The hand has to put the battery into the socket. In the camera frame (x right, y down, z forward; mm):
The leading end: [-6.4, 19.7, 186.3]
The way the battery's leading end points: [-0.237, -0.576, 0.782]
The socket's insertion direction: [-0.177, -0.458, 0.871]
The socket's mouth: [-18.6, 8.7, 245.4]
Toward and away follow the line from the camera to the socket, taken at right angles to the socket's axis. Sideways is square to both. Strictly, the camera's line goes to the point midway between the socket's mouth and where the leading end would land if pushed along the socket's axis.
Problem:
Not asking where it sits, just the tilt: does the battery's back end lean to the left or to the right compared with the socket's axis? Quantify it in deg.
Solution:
Right, 2°
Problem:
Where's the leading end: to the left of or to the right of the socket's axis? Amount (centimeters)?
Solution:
Right, 0.5 cm
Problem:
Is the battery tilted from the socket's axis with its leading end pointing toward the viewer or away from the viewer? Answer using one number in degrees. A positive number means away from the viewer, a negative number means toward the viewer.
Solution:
-9
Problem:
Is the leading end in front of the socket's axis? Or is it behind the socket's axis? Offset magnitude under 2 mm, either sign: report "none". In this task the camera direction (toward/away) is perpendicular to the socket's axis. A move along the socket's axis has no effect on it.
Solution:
In front
